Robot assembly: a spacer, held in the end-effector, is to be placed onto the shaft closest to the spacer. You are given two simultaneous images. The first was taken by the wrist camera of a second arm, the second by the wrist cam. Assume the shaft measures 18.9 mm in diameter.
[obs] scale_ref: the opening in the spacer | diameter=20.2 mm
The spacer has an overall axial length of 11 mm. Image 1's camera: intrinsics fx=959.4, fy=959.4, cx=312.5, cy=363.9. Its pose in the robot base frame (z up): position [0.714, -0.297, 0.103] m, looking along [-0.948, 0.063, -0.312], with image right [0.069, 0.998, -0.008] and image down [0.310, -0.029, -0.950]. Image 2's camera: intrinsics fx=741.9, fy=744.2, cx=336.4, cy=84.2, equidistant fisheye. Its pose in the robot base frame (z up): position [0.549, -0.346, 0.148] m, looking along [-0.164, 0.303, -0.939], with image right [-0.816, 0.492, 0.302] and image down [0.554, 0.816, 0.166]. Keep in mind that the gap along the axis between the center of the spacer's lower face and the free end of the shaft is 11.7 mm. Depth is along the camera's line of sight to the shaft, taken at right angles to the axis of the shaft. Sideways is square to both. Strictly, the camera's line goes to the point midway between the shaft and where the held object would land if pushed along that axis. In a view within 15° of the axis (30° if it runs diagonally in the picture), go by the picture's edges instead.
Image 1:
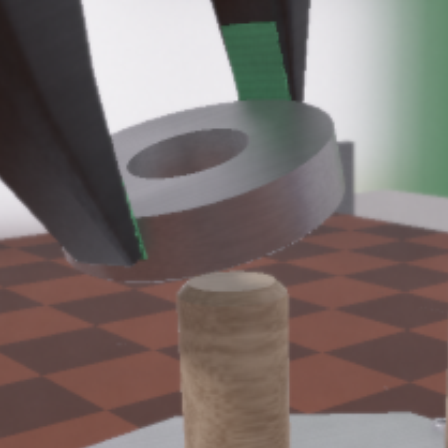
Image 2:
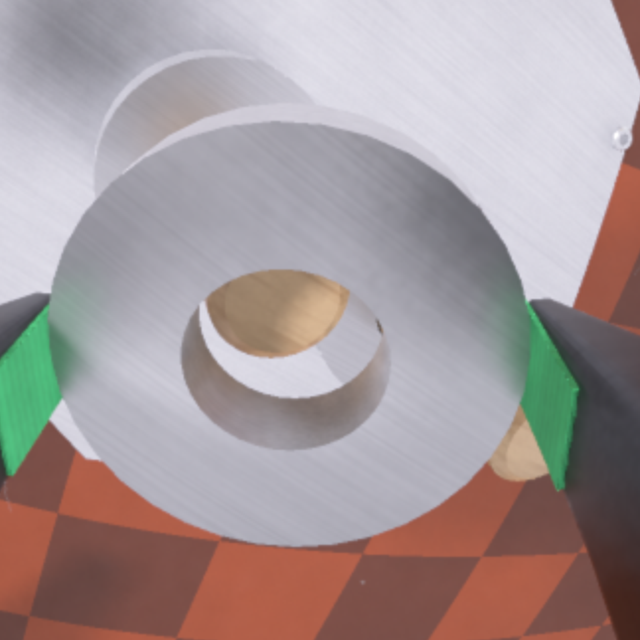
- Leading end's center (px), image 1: (204, 212)
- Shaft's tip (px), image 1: (231, 281)
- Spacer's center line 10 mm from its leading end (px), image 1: (189, 155)
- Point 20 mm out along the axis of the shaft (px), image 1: (227, 161)
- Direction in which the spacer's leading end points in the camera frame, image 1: [0.19, 0.83, 0.53]
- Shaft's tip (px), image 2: (283, 301)
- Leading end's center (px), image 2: (291, 319)
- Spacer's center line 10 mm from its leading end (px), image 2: (285, 363)
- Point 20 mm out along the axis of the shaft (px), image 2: (330, 384)
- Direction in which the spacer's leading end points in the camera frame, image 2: [0.00, -0.13, 0.99]
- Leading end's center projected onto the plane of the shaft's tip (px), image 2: (267, 276)
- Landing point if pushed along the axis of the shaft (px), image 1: (207, 281)
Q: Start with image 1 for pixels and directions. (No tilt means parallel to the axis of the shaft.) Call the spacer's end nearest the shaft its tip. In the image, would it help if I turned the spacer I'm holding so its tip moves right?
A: No
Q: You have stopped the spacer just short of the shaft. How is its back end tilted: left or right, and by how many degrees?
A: Left, 12°
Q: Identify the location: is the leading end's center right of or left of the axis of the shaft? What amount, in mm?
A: Left, 4 mm
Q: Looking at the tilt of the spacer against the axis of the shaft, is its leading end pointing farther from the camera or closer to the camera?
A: Farther
